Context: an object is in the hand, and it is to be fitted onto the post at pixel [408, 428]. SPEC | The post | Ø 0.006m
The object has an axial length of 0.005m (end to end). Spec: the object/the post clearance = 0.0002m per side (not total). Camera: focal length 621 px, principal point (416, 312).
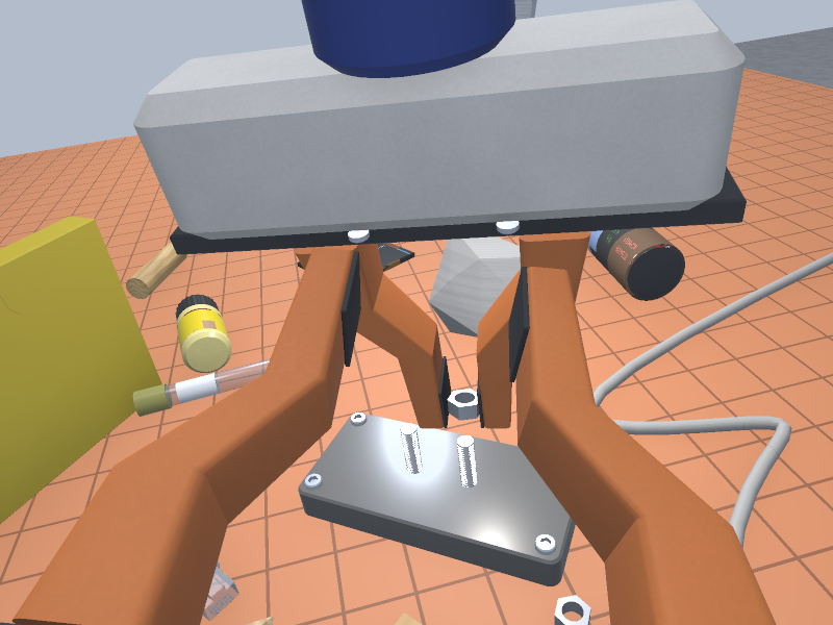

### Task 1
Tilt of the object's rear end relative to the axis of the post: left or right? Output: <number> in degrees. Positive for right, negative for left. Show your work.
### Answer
Lower end at (465, 411)
10 mm back along its center line: (464, 384)
If it were straight, that would be at (463, 386)
The difference has a component of 1.4 px right
At about 3.27 px/mm, that's 1.4 / 3.27 = 0.4 mm
Its rear end leans asin(0.4 / 10) = 2° that way, so its lower end points left
Answer: 2
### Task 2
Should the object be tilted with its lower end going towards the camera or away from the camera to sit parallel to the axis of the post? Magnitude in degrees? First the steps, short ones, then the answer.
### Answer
If it were straight, the object would be seen about 49° from end-on
It's seen about 56° from end-on
Its rear end leans 56 - 49 = 7° away from the camera, so its lower end points towards the camera
Answer: 7° away
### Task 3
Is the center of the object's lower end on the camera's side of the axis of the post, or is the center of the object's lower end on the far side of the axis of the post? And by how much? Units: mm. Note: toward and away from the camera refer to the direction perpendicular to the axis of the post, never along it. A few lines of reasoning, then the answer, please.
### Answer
Lower end at (465, 411), post at (408, 428)
Gap along the axis ≈ 18.8 mm
Pushed straight on, it lands at (469, 455)
Its miss has a component of 33.7 px towards the camera
Scale that way ≈ 2.06 px/mm
Offset = 33.7 / 2.06 = 16.4 mm
Answer: 16.4 mm to the camera's side
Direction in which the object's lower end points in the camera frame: [0.07, 0.91, 0.41]
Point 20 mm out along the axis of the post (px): (401, 383)
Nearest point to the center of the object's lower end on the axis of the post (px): (402, 386)
